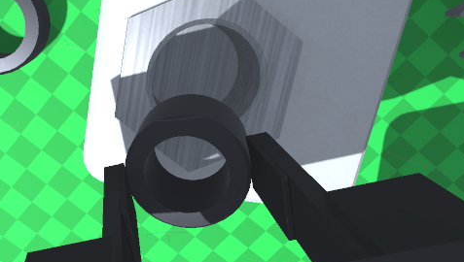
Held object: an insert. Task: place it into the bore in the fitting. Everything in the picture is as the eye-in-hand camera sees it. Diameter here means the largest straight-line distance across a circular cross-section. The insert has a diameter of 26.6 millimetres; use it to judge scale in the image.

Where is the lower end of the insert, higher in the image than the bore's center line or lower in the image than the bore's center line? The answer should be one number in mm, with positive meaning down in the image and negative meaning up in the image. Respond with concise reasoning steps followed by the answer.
Leading end at (191, 146), bore at (206, 80)
Gap along the axis ≈ 5.1 mm
Pushed straight in, it lands at (187, 140)
Its miss has a component of 60.3 px down in the image
Scale that way ≈ 3.92 px/mm
Offset = 60.3 / 3.92 = 15.4 mm
Answer: 15.4
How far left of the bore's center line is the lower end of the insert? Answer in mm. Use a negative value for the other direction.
3.6
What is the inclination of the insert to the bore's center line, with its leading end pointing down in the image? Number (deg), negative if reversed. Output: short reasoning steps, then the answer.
Leading end at (191, 146)
10 mm back along its center line: (187, 163)
If it were straight, that would be at (198, 160)
The difference has a component of 3.8 px down in the image
At about 4.24 px/mm, that's 3.8 / 4.24 = 0.9 mm
Its rear end leans asin(0.9 / 10) = 5° that way, so its leading end points up in the image
Answer: -5
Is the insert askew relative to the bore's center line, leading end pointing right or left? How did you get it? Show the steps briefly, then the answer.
Leading end at (191, 146)
10 mm back along its center line: (187, 163)
If it were straight, that would be at (198, 160)
The difference has a component of 9.7 px left
At about 4.51 px/mm, that's 9.7 / 4.51 = 2.2 mm
Its rear end leans asin(2.2 / 10) = 13° that way, so its leading end points right
Answer: Right
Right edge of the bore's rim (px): (261, 80)
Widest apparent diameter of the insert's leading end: 111 px
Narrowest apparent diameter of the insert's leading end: 100 px
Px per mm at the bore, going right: 4.1
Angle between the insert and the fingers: 14°
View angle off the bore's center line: 14°
